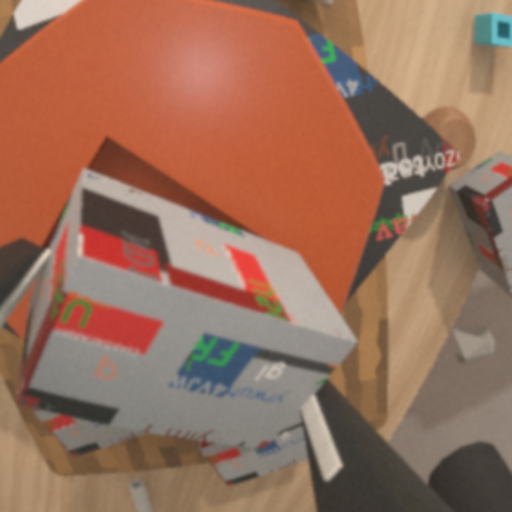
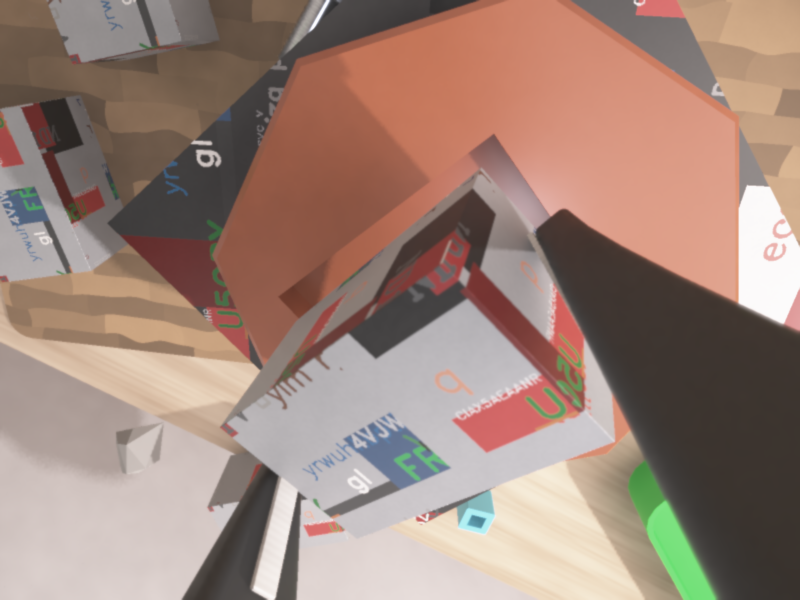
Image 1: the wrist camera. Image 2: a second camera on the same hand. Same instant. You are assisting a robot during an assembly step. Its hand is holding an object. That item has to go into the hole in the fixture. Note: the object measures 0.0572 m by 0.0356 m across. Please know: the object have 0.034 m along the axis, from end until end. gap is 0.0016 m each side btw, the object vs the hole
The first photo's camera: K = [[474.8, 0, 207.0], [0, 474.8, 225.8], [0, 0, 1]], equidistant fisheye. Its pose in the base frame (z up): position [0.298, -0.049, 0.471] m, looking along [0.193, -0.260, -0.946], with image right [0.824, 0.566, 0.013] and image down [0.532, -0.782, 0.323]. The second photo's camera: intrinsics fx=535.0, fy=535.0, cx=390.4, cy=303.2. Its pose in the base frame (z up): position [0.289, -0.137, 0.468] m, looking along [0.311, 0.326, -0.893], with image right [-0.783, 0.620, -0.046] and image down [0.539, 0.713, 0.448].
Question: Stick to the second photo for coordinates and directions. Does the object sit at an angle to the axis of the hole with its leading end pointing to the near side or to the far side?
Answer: near side
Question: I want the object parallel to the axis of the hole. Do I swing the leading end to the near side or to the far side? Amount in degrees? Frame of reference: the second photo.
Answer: 7 degrees to the far side
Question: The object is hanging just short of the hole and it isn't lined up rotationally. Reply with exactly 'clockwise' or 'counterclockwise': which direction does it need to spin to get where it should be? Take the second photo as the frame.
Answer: clockwise
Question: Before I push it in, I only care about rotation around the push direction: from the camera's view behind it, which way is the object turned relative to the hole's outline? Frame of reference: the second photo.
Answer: Counterclockwise
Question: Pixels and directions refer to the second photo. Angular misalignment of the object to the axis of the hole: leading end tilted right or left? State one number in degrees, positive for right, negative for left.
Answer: 14
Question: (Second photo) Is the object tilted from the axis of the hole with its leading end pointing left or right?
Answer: right
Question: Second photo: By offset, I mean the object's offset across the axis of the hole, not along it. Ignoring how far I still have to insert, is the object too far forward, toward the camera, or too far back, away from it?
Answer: It's too far back.
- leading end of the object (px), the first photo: (166, 274)
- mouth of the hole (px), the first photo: (165, 259)
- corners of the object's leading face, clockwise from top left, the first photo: (83, 167), (297, 252), (229, 352), (30, 295)
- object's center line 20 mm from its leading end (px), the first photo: (180, 329)
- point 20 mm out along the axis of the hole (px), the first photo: (159, 294)
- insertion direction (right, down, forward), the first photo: [-0.01, -0.32, 0.95]
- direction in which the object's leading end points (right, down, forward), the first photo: [-0.21, -0.48, 0.85]
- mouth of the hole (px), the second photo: (430, 286)
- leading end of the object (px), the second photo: (434, 314)
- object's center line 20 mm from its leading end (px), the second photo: (411, 376)
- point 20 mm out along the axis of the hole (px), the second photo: (432, 328)
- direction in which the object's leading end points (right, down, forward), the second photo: [0.27, -0.55, 0.79]
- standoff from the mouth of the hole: 11.6 mm
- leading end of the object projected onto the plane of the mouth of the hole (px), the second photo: (432, 291)
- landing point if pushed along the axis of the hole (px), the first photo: (169, 256)
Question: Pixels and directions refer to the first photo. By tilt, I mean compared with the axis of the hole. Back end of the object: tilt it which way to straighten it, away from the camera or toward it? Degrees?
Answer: Toward the camera, 8°
